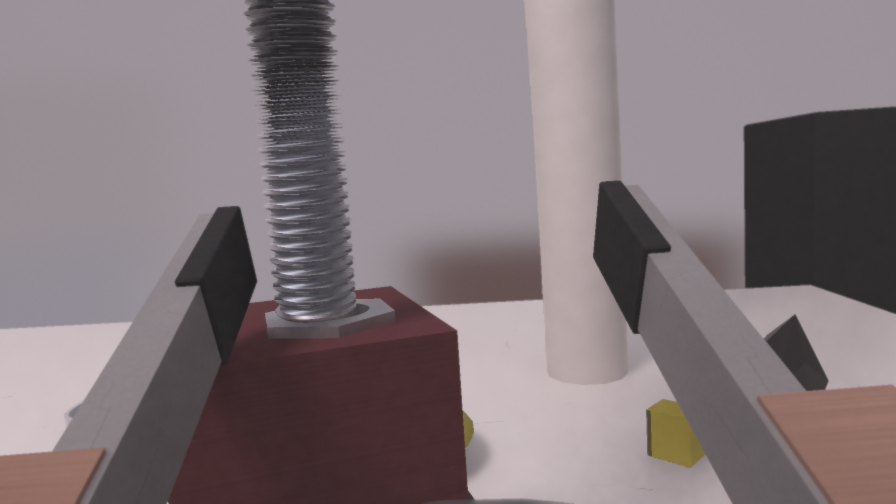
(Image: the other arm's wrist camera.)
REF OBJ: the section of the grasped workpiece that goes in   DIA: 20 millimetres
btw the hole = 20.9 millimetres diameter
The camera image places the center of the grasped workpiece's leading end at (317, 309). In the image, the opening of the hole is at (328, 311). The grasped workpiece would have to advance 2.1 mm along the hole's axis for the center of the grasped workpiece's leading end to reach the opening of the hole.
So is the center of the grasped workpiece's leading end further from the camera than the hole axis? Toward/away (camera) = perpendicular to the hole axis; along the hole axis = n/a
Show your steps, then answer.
Bottom at (317, 309), hole at (328, 311)
Gap along the axis ≈ 2.1 mm
Pushed straight in, it lands at (317, 318)
Its miss has a component of 5.2 px nearer to the camera
Scale that way ≈ 0.82 px/mm
Offset = 5.2 / 0.82 = 6.3 mm
Answer: no

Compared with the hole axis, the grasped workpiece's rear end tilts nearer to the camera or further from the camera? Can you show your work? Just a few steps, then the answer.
If it were straight, the grasped workpiece would be seen about 79° from end-on
It's seen about 72° from end-on
Its rear end leans 79 - 72 = 7° nearer to the camera, so its bottom points further from the camera
Answer: nearer
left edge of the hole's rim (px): (286, 316)
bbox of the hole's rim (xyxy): [286, 303, 369, 321]
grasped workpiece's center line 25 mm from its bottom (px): (307, 208)
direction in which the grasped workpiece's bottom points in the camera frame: [0.04, 0.97, 0.23]
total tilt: 7°
